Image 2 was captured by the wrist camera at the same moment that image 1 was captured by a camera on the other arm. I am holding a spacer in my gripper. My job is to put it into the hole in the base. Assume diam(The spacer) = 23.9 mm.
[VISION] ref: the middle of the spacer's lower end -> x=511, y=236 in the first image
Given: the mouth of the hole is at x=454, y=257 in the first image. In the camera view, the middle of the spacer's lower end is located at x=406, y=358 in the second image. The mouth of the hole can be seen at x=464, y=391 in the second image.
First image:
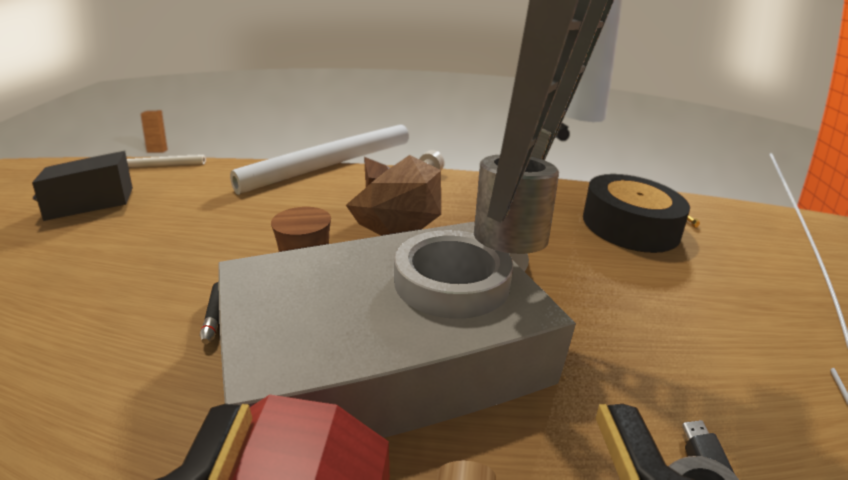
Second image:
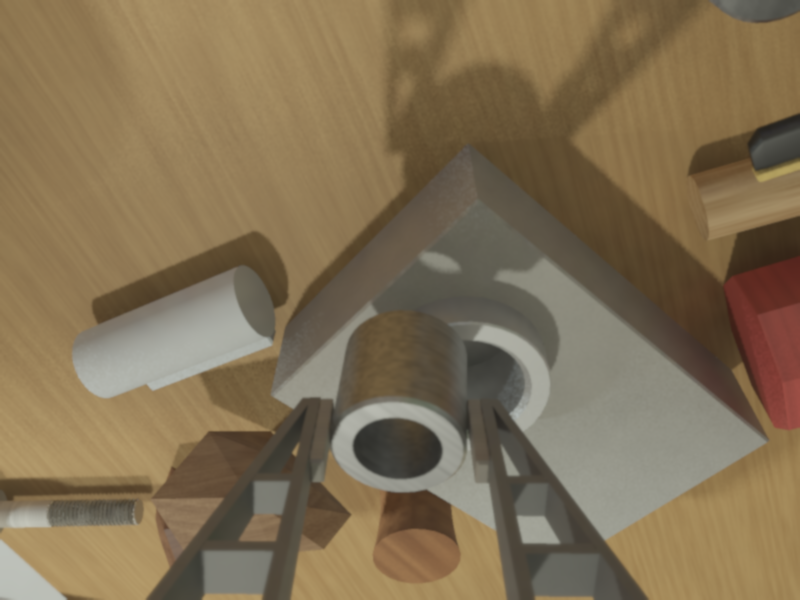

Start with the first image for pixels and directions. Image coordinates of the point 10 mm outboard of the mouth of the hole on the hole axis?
x=456, y=229
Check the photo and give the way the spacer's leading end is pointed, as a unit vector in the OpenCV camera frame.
[-0.04, 0.90, 0.43]
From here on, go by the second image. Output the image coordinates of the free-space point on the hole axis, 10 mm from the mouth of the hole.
x=467, y=425
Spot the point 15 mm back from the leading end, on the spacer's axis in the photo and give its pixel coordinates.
x=400, y=413
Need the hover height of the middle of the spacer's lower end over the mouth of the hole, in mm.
5
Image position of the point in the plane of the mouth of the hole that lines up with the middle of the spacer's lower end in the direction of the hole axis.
x=406, y=340
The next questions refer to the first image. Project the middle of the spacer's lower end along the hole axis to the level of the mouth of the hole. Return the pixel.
x=509, y=251
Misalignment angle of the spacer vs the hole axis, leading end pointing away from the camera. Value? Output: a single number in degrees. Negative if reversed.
-4
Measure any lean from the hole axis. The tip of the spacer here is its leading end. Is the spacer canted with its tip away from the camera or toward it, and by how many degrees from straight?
Tip toward the camera, 4°
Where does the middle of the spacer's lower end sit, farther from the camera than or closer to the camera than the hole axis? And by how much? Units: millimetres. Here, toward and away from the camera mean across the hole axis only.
8 mm farther
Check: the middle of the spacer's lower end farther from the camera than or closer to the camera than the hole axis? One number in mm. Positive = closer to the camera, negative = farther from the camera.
-8
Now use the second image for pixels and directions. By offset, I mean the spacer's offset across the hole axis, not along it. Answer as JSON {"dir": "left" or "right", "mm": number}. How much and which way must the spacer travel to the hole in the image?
{"dir": "right", "mm": 12}
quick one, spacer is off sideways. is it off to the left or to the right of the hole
to the left
